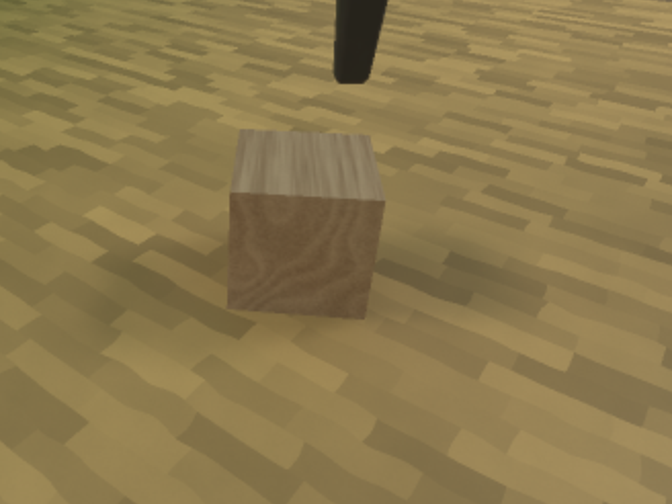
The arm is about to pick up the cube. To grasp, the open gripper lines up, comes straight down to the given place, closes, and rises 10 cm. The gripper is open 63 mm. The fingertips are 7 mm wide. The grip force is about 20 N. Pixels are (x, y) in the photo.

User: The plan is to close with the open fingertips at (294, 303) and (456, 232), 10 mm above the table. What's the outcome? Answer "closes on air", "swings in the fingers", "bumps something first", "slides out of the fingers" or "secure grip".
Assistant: slides out of the fingers
